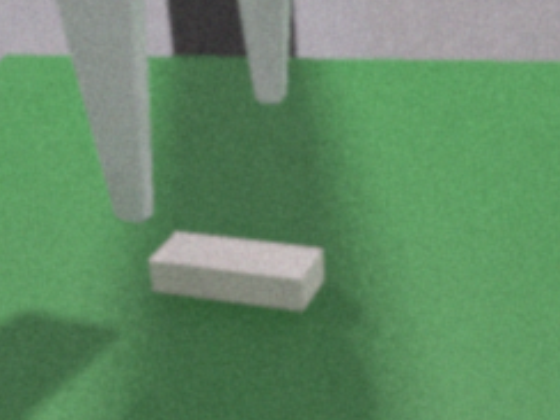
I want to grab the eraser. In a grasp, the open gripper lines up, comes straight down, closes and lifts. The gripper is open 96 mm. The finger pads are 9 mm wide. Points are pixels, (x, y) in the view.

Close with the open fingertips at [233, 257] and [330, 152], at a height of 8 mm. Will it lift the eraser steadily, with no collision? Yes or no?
No
